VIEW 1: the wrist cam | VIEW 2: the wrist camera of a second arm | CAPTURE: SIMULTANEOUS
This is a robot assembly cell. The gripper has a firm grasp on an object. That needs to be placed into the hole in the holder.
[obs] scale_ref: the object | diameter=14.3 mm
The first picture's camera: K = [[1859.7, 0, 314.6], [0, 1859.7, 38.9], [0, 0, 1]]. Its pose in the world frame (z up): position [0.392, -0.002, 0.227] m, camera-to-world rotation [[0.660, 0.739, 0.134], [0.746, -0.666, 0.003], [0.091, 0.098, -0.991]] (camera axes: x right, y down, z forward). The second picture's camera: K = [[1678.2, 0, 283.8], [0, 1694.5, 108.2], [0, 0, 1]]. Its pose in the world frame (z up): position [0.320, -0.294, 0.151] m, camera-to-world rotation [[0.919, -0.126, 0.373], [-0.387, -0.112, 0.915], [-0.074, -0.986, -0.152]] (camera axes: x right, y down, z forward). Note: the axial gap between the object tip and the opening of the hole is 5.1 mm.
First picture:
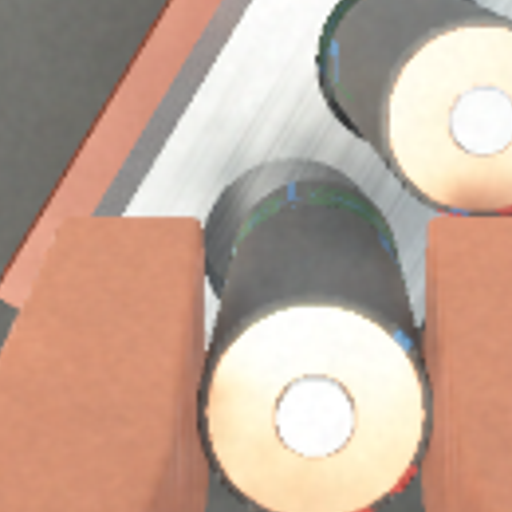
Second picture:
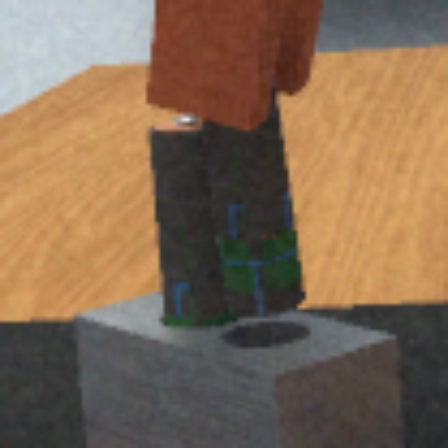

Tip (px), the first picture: (315, 260)
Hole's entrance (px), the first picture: (292, 247)
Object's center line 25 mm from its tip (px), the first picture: (315, 322)
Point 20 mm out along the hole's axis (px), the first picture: (312, 300)
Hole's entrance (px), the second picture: (266, 334)
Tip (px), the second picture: (267, 304)
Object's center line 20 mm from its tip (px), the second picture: (252, 199)
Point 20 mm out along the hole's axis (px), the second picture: (257, 226)
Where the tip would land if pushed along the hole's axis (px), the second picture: (269, 331)
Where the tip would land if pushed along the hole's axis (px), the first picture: (309, 247)
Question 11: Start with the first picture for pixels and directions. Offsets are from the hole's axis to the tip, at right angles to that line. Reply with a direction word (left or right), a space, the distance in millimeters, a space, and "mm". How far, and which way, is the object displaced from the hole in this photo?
right 1.6 mm
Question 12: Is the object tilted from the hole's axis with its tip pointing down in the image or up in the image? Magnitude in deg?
2 degrees down
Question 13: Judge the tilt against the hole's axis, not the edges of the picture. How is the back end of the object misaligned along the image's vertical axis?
Tilted up
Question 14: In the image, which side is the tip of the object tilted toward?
Right
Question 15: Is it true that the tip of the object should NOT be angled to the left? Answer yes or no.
no
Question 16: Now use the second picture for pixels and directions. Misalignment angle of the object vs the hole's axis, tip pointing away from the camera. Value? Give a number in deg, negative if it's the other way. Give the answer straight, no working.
4
